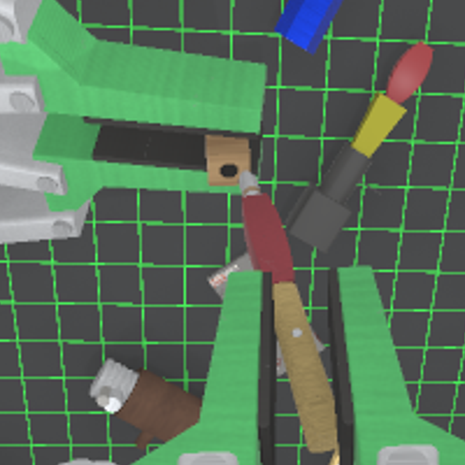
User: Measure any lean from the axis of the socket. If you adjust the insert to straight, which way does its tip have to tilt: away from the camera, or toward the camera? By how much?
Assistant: Toward the camera, 2 degrees
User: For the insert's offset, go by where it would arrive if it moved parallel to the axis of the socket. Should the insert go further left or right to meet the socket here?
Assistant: left
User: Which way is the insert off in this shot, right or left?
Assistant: It's off to the right.
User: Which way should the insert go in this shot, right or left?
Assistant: It should go left.
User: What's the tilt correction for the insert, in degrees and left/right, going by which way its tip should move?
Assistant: 7° right
